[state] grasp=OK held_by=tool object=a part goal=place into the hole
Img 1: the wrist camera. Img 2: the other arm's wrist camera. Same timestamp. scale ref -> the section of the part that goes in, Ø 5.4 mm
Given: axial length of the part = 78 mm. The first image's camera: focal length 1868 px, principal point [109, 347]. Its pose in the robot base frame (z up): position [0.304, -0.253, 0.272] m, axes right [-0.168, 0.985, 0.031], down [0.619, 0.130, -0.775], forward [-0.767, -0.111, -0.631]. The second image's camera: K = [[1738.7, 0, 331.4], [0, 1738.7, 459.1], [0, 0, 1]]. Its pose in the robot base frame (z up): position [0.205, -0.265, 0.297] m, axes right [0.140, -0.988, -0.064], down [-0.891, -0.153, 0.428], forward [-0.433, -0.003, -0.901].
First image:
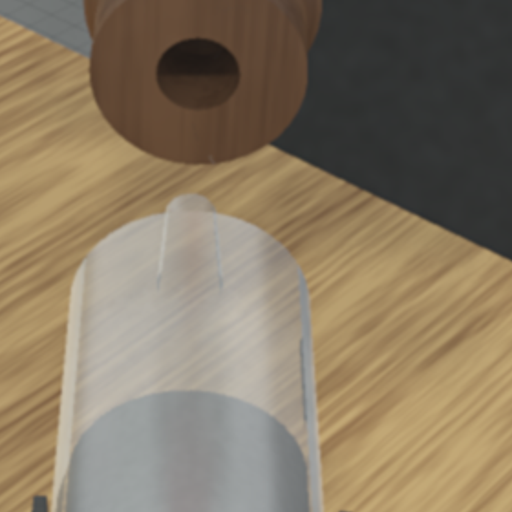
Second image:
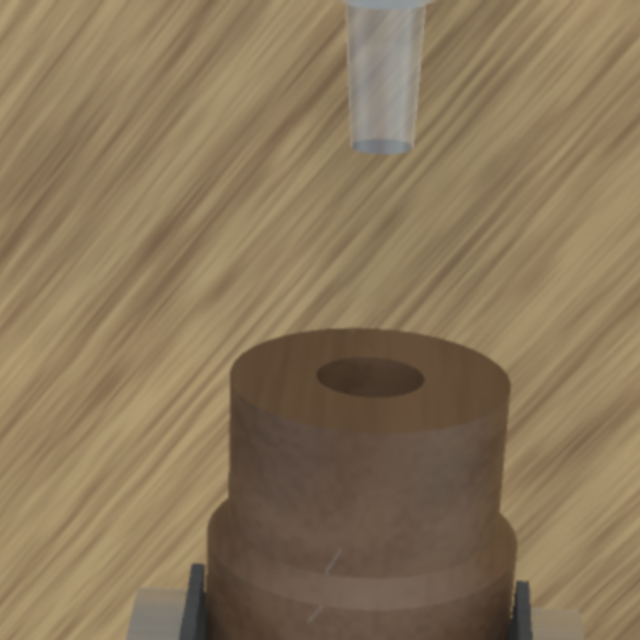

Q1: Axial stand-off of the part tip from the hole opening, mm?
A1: 15.4 mm
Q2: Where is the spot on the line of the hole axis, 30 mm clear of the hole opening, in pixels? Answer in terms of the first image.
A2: [185, 276]
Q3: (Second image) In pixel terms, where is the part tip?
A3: [382, 146]
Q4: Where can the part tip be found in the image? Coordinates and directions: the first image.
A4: [190, 214]
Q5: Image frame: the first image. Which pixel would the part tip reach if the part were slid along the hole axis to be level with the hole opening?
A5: [196, 116]
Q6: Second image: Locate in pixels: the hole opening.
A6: [370, 376]
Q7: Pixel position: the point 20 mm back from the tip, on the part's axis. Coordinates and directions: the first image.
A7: [188, 365]
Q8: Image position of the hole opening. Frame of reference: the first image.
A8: [197, 74]
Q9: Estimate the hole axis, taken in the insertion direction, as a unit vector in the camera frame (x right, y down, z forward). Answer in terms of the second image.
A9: [-0.04, 0.91, 0.42]
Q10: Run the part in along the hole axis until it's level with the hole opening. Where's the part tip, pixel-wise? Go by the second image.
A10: [371, 354]
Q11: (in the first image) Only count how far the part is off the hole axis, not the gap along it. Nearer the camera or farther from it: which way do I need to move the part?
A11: Nearer the camera.
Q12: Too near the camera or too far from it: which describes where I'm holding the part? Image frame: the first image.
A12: Too far from it.
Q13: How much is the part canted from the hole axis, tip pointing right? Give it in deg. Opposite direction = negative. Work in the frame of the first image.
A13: -2
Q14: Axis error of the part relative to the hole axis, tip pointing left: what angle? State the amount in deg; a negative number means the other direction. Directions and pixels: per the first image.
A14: 2
